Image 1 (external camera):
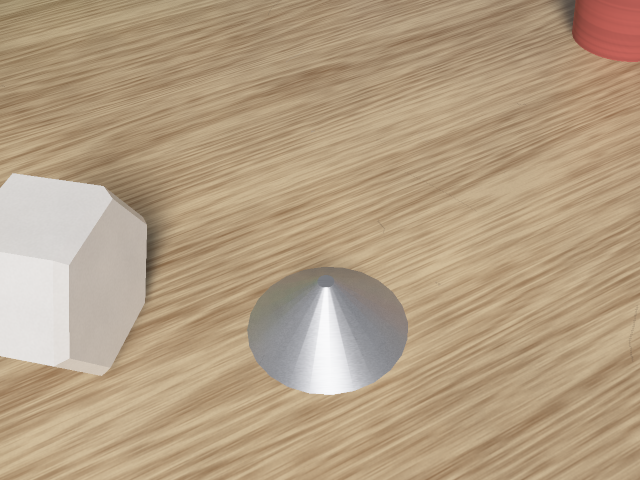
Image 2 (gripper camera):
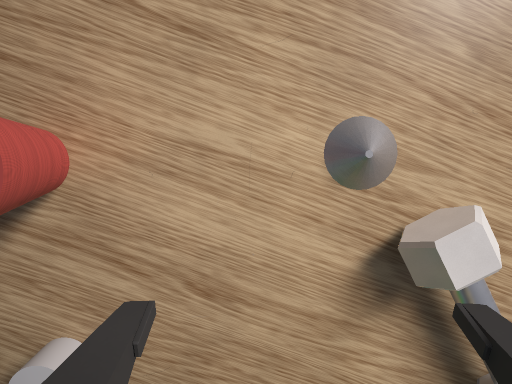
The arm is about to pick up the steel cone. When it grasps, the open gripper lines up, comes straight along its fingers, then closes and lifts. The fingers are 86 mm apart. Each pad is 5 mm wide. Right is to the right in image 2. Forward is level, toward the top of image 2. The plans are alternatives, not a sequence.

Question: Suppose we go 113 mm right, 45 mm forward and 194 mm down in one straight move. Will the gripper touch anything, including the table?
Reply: Yes.

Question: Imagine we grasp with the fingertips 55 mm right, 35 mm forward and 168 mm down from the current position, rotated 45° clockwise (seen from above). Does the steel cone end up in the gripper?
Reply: No.
